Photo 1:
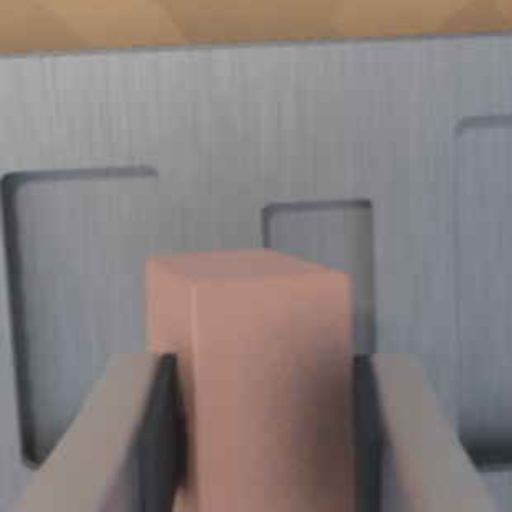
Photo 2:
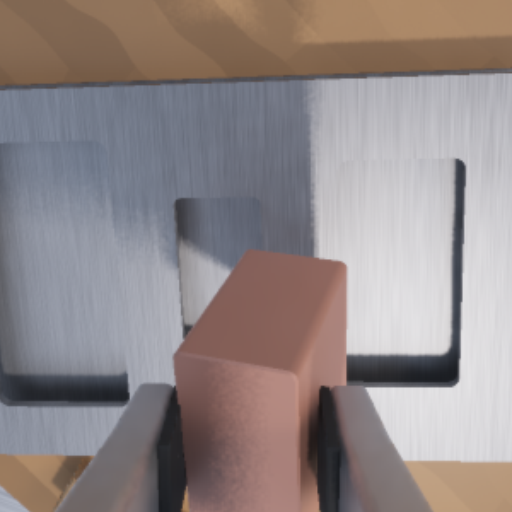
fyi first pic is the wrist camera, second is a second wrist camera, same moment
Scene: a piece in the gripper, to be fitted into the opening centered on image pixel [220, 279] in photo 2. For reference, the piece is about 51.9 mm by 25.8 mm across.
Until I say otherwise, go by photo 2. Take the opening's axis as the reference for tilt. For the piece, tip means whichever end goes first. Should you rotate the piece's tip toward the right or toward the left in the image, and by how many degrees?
Toward the left, 11°

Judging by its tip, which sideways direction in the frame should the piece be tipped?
Left

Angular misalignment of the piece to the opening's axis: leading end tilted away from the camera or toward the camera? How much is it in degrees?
14 deg toward

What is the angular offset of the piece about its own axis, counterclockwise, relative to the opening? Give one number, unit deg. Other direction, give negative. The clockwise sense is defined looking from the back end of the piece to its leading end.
-2
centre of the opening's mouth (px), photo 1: (321, 308)
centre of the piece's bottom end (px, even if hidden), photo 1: (214, 384)
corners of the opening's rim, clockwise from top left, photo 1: (260, 203), (373, 198), (379, 408), (269, 415)
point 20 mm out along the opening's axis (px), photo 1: (330, 339)
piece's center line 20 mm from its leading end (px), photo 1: (240, 408)
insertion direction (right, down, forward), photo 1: [-0.05, -0.15, 0.99]
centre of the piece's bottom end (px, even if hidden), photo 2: (297, 342)
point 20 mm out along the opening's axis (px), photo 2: (211, 304)
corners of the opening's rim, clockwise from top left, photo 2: (172, 198), (259, 196), (266, 356), (184, 356)
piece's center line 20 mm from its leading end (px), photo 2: (273, 392)
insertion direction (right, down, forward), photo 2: [0.09, -0.26, 0.96]
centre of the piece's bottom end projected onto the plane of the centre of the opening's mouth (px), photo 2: (302, 282)
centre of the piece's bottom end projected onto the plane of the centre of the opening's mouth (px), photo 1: (214, 309)
